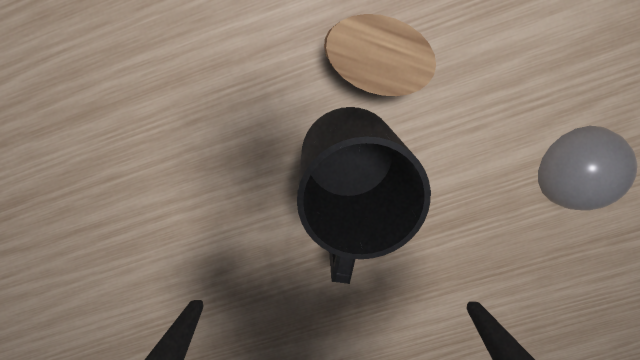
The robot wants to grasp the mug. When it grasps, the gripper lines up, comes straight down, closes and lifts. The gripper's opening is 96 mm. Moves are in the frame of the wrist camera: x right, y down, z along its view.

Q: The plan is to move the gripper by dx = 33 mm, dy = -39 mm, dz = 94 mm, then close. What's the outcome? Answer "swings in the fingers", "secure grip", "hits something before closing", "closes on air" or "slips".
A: hits something before closing

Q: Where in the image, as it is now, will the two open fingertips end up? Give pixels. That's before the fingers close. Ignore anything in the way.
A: (305, 189) and (459, 191)

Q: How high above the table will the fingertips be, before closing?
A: 64 mm
